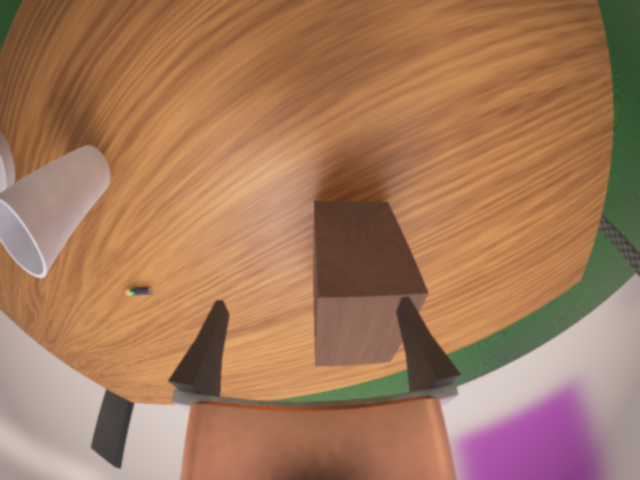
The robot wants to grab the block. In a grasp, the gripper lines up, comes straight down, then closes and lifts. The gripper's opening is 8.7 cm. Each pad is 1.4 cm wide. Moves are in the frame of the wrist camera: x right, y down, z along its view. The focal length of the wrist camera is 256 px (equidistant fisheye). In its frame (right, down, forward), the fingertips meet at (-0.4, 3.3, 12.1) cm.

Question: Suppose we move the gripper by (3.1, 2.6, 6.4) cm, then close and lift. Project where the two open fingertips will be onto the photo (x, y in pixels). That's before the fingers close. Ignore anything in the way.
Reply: (299, 320) and (410, 314)

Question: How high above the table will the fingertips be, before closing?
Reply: 7.1 cm

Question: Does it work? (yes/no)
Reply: yes
